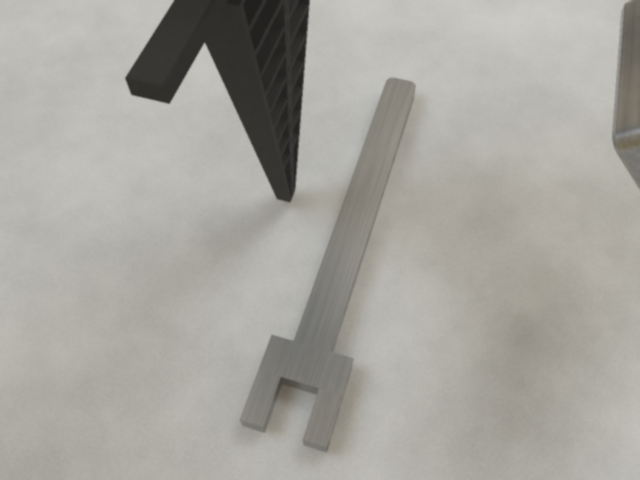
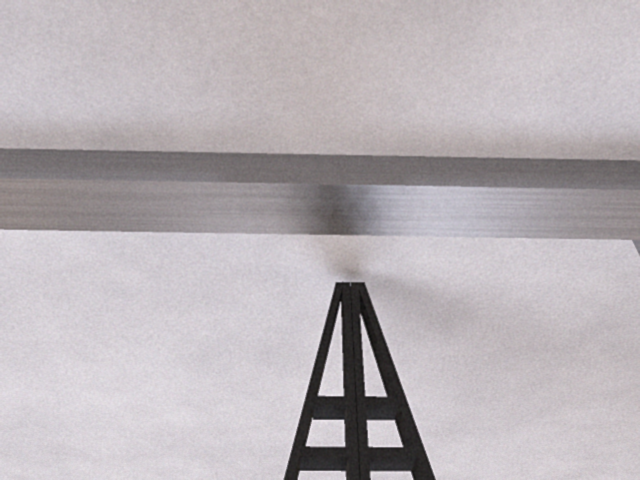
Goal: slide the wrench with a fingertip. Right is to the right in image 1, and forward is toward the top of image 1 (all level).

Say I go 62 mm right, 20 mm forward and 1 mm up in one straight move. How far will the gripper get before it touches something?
About 27 mm
